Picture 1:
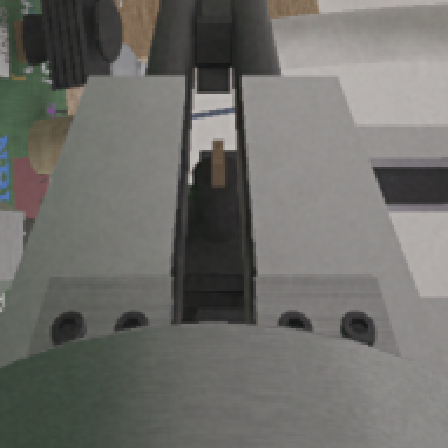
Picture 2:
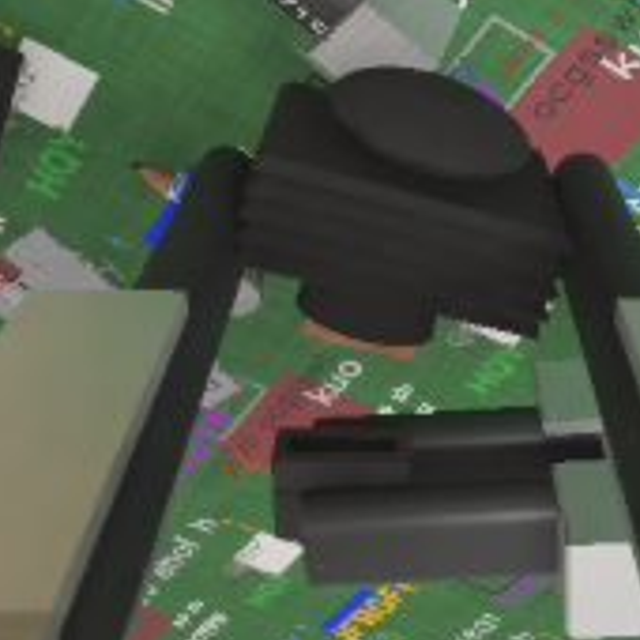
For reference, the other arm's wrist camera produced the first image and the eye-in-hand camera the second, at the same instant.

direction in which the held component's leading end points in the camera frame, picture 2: [-0.29, 0.89, 0.35]
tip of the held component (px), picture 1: [218, 150]
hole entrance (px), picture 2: [343, 444]
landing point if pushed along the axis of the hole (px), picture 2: [356, 449]
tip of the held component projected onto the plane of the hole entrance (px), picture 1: [218, 74]
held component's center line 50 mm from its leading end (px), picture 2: [427, 128]
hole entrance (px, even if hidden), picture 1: [213, 69]
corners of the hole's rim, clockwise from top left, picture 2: [289, 436], [397, 438], [397, 452], [286, 450]

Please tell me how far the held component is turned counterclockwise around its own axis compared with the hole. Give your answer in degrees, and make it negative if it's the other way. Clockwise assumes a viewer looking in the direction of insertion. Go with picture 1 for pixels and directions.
+0.4
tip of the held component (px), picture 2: [355, 342]
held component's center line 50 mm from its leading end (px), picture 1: [218, 302]

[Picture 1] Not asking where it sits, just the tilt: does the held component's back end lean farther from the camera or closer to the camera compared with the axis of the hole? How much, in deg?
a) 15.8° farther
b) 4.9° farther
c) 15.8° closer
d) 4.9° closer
c

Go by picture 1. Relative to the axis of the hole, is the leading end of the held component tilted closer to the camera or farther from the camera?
farther

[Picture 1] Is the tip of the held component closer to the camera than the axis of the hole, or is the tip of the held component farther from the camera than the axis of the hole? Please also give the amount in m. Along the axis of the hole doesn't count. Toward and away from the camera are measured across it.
closer, 0.003 m
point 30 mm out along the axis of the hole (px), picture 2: [341, 329]
